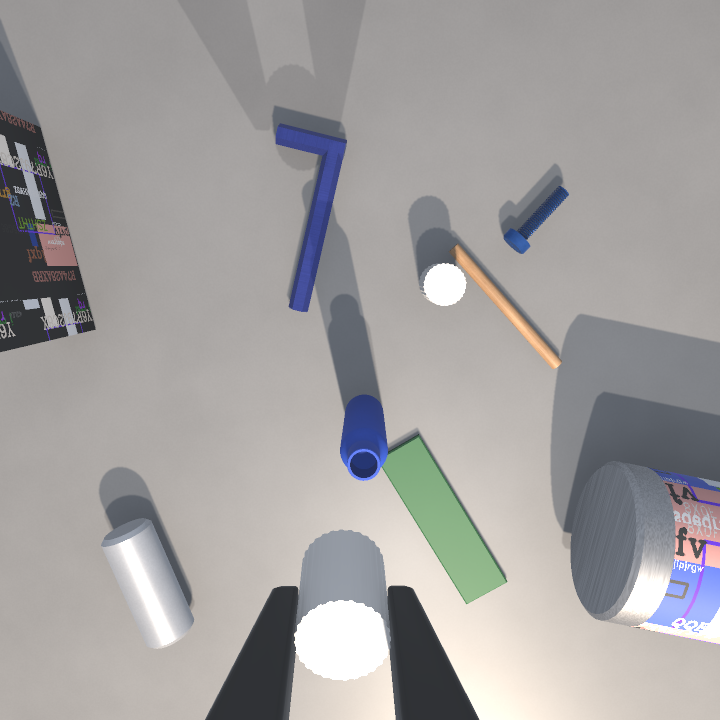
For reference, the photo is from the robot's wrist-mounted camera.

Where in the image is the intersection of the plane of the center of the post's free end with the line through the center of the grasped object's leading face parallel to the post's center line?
(351, 454)
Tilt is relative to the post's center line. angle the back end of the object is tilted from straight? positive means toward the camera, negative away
-8°
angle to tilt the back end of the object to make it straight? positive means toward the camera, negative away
+8°
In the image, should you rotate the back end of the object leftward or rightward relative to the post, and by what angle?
Leftward, 2°
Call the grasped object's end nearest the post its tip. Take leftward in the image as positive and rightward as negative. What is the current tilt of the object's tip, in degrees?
2°
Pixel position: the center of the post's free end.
(363, 464)
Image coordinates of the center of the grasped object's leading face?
(343, 565)
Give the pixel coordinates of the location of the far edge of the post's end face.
(363, 480)
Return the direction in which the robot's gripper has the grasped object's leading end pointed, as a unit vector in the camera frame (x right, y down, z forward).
[-0.02, -0.29, 0.96]
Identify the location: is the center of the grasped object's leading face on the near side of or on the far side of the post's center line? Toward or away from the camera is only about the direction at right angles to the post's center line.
near side
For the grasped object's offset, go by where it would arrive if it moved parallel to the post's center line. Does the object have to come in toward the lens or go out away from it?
out
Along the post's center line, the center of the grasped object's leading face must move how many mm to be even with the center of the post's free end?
78 mm
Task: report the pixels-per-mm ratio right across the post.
3.0
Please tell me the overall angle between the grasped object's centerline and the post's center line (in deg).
9°
